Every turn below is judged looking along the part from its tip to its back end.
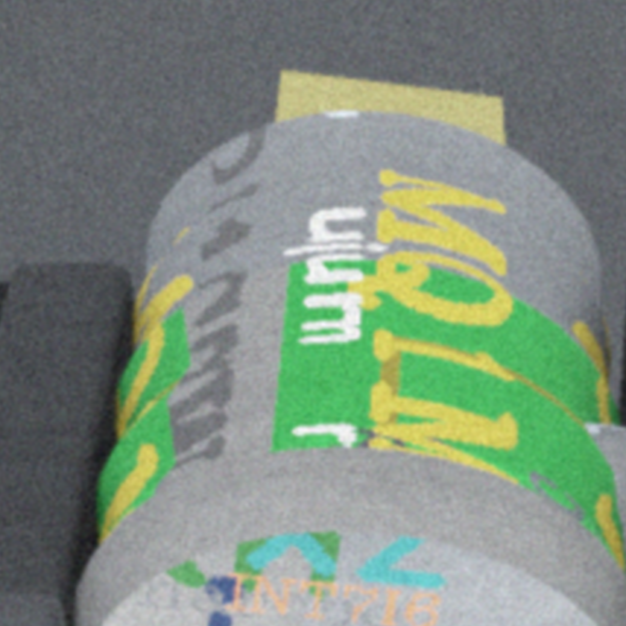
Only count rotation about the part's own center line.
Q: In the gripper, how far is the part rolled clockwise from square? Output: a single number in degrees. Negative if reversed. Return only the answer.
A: -7.9
